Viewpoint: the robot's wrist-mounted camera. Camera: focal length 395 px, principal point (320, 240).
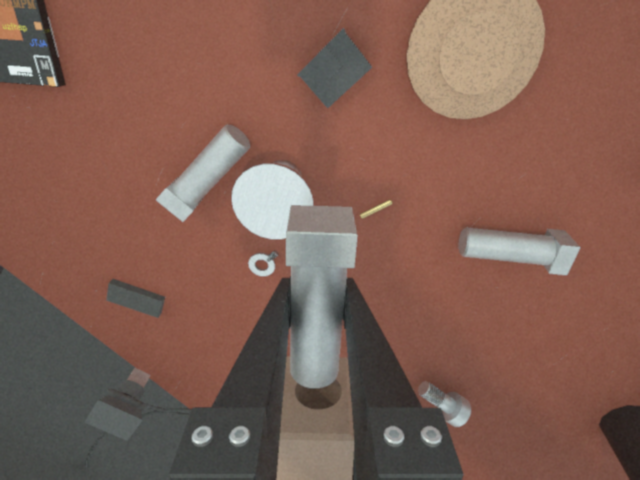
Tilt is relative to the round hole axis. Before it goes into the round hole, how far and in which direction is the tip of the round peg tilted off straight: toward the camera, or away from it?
2° away from the camera
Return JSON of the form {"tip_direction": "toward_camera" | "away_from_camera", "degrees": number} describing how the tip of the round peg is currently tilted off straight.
{"tip_direction": "away_from_camera", "degrees": 2}
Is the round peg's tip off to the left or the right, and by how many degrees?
The left, 2°
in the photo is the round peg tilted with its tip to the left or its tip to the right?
left
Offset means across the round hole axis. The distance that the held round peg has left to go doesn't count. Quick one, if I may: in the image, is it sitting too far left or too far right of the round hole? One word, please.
left
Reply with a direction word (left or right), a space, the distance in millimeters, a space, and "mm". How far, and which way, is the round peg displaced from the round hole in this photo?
left 2 mm
